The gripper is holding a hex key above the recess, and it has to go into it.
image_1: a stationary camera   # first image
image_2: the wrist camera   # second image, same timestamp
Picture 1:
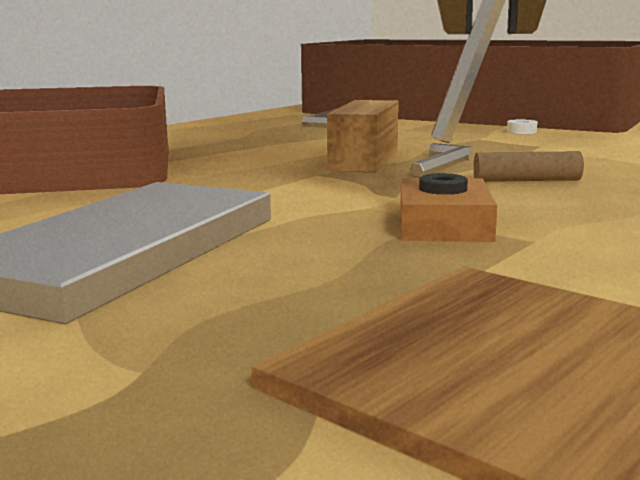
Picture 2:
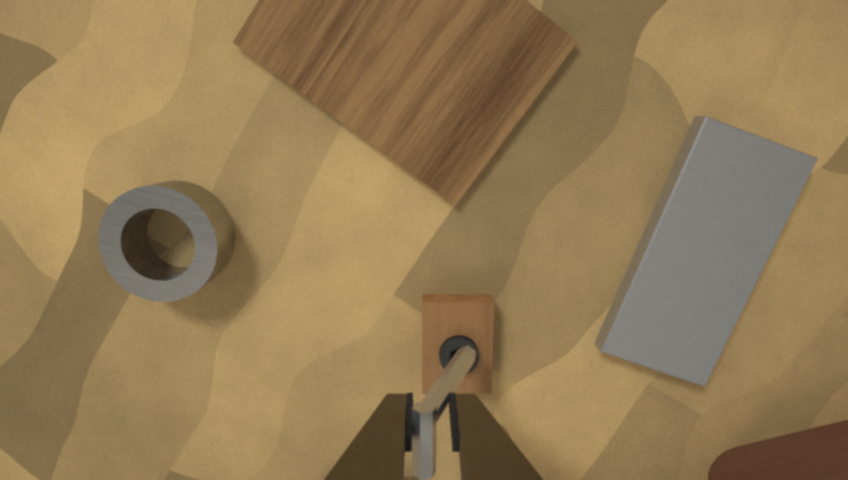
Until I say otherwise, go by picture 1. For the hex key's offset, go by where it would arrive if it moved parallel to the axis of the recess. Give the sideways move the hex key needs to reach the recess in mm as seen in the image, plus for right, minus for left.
+1.3 mm

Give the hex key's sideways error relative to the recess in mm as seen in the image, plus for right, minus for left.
-1.3 mm

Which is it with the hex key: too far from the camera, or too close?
Too close to the camera, 7.0 mm.

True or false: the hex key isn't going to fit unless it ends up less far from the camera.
False

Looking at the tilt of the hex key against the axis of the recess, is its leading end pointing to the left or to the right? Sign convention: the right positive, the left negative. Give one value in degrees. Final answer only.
-19
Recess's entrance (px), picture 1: (443, 177)
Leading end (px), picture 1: (440, 139)
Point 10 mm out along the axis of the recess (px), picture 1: (444, 144)
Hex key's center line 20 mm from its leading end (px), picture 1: (466, 72)
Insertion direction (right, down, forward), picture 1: [0.01, 0.96, 0.28]
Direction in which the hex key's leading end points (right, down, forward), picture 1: [-0.31, 0.90, 0.31]
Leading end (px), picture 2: (467, 353)
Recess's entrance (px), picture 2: (459, 357)
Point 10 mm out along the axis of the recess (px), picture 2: (461, 369)
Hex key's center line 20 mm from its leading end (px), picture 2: (450, 378)
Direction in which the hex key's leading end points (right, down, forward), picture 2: [0.32, -0.18, 0.93]
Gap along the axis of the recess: 12.5 mm
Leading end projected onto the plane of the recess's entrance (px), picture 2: (464, 339)
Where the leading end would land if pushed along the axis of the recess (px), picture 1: (438, 182)

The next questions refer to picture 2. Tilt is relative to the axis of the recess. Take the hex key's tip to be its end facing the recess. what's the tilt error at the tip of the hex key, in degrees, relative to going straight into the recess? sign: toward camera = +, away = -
-4°

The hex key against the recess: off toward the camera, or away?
toward the camera

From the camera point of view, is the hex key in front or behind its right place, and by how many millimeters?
In front, 6.5 mm
